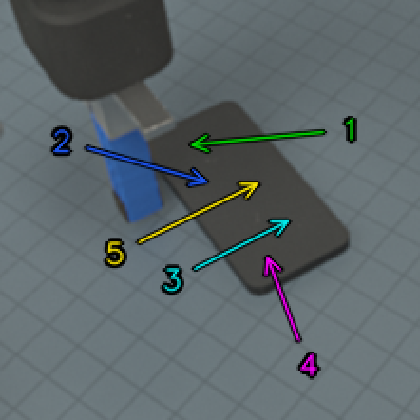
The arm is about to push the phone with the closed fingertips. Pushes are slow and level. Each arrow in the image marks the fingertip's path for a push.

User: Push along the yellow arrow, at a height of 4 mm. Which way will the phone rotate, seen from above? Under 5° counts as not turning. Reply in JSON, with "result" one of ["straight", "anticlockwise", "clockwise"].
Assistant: {"result": "straight"}

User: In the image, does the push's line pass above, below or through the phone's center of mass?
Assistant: Through it

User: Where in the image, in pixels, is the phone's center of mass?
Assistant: (242, 191)

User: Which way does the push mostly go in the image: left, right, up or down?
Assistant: right

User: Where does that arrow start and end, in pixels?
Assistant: From (139, 242) to (256, 183)
